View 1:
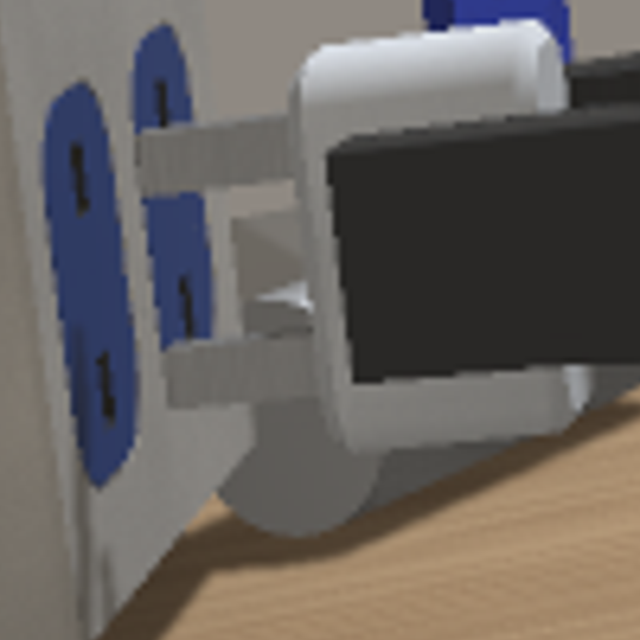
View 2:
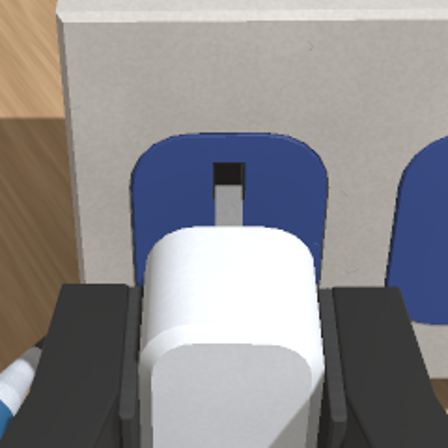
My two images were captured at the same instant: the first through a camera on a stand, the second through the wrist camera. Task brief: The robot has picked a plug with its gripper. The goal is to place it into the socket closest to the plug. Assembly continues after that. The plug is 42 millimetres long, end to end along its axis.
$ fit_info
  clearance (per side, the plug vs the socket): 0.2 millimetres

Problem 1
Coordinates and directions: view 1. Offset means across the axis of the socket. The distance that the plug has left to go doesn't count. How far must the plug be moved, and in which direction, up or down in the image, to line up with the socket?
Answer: 1 mm down

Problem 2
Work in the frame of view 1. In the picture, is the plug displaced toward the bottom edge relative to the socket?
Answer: No
